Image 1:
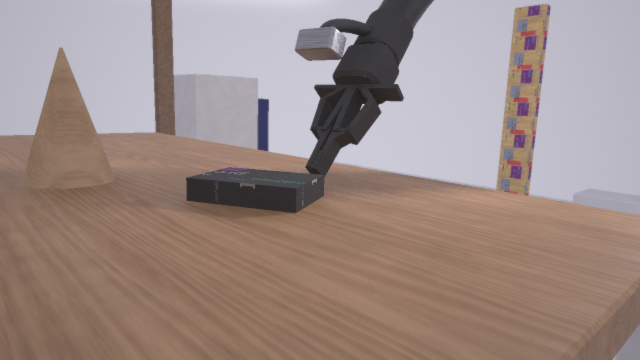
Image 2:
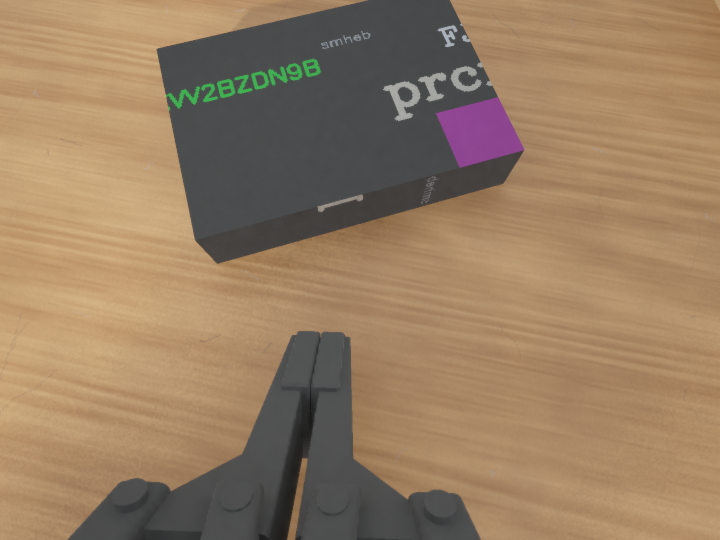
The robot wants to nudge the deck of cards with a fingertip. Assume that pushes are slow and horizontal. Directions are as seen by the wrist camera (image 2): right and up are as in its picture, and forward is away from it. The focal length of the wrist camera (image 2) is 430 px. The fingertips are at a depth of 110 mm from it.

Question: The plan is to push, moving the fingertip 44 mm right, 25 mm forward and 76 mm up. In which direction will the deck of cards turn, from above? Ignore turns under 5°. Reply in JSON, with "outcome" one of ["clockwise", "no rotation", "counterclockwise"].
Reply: {"outcome": "counterclockwise"}

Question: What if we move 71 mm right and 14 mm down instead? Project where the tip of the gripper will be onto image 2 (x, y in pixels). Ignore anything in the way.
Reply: (598, 418)

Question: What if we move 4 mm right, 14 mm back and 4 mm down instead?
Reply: (333, 396)

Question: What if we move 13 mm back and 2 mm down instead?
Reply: (316, 384)

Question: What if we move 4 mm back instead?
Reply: (319, 368)
